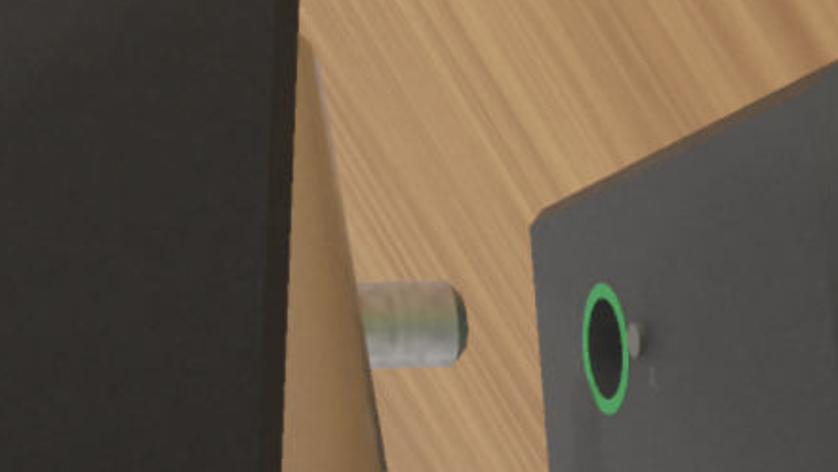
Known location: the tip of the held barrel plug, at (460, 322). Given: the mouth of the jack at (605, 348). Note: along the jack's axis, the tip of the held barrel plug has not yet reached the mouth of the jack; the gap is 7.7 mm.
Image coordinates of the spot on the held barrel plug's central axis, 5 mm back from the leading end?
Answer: (381, 324)
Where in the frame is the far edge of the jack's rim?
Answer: (588, 348)
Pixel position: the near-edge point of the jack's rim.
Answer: (623, 348)
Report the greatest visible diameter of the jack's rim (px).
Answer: 102 px
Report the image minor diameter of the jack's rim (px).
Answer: 35 px
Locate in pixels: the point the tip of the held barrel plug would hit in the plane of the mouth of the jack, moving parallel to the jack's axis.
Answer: (579, 322)
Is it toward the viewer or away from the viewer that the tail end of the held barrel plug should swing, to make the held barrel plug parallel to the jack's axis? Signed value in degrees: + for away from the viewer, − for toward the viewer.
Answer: -1
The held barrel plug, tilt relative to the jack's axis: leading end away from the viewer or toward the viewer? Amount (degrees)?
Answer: Toward, 1°
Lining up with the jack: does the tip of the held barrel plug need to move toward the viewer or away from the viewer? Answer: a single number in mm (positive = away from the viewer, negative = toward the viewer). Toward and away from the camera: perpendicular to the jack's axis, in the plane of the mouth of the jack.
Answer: -4.5
